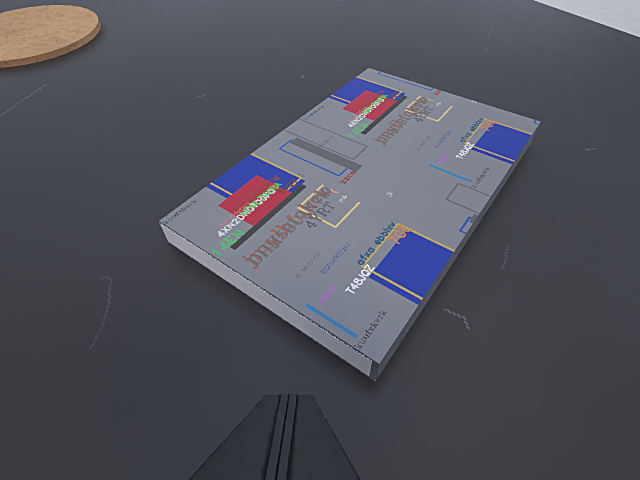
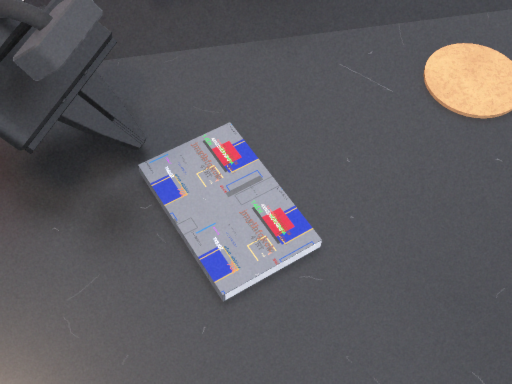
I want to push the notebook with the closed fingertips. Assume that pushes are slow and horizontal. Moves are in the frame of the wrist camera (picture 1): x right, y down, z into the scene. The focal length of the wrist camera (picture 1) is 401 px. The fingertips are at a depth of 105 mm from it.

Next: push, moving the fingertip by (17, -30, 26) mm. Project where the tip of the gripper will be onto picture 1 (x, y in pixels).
(349, 280)

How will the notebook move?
It slides along with almost no turn.

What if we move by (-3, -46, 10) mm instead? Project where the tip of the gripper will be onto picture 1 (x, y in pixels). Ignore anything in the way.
(281, 229)
